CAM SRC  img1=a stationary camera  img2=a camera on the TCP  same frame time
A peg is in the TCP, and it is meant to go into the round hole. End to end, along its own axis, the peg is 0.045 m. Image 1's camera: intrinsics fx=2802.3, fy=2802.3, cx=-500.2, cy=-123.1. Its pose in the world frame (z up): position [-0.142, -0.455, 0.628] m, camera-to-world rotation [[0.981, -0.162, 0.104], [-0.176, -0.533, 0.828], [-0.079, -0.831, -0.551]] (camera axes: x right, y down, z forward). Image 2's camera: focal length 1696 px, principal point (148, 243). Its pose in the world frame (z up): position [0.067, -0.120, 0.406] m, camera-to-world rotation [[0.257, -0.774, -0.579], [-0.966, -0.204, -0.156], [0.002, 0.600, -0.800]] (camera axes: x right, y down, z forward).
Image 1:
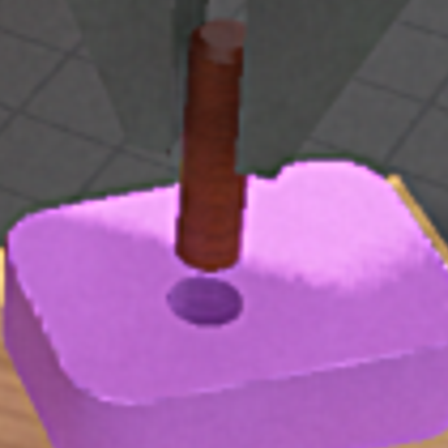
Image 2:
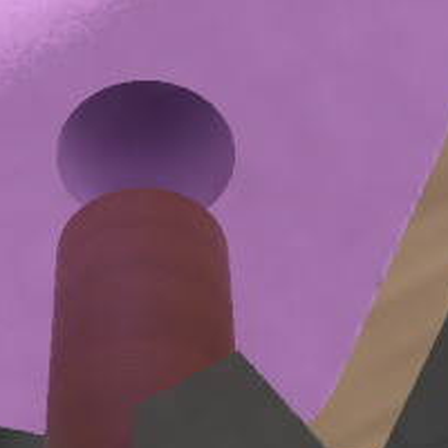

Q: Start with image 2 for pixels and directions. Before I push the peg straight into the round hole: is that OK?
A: Yes. It's lined up and straight, so guide it straight in.
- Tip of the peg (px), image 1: (207, 256)
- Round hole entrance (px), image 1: (205, 301)
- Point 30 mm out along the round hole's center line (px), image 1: (216, 157)
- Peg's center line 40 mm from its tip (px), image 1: (224, 58)
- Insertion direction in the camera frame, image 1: [0.08, 0.83, 0.55]
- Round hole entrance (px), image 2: (145, 157)
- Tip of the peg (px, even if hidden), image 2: (142, 242)
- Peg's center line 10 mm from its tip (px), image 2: (143, 345)
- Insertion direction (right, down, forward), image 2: [0.00, -0.60, 0.80]
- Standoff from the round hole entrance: 9.4 mm
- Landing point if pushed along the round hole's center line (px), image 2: (142, 158)
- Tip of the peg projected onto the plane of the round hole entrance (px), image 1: (203, 300)
